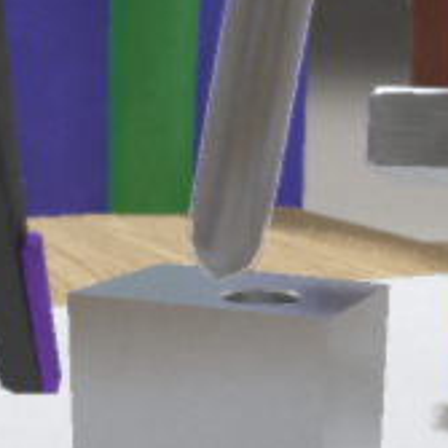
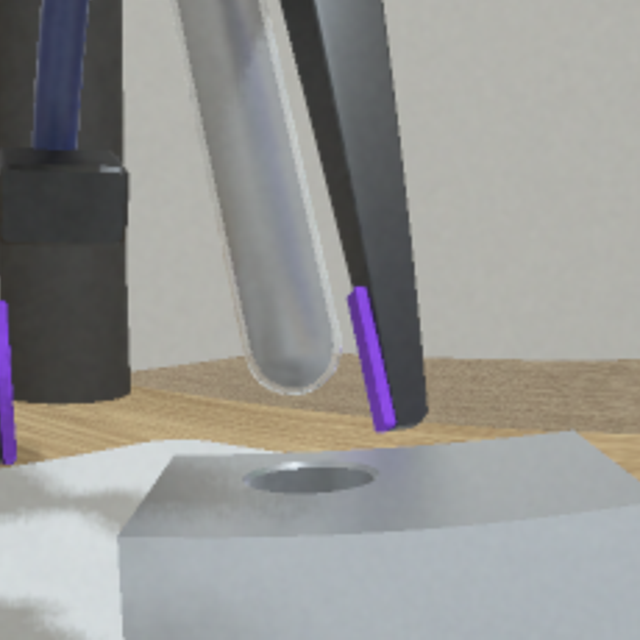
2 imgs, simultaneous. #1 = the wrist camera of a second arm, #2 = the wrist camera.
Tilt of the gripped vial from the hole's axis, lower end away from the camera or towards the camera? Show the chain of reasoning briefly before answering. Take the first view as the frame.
If it were straight, the gripped vial would be seen about 80° from end-on
It's seen about 76° from end-on
Its top leans 80 - 76 = 4° towards the camera, so its lower end points away from the camera
Answer: Away

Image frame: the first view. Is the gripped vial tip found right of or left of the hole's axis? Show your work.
Lower end at (219, 277), hole at (261, 295)
Gap along the axis ≈ 6.5 mm
Pushed straight in, it lands at (219, 318)
Its miss has a component of 41.8 px left
Scale that way ≈ 6.0 px/mm
Offset = 41.8 / 6.0 = 7.0 mm
Answer: Left

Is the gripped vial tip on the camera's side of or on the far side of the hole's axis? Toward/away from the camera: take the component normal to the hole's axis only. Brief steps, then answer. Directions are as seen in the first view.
The first view: lower end at (219, 277), hole at (261, 295)
The second view: lower end at (302, 392), hole at (311, 476)
Let g be the gap along the axis, d the offset away from the first view's camera, and s the offset to the right in the first view
s ≈ -7.0 mm
In the first view it looks 2.8 mm out along the axis: 0.98 g + 0.2 d = 2.8
In the second view it looks 11.1 mm out along the axis: 0.97 g - 0.23 d - 0.1 s = 11.1
Solving: g = 6.5 mm, d = -17.8 mm
Answer: Camera's side
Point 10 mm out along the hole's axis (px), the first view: (262, 239)
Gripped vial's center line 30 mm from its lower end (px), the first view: (253, 88)
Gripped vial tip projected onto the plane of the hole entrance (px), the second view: (304, 440)

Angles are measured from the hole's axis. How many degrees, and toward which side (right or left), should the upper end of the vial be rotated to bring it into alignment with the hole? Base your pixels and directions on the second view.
10° to the right
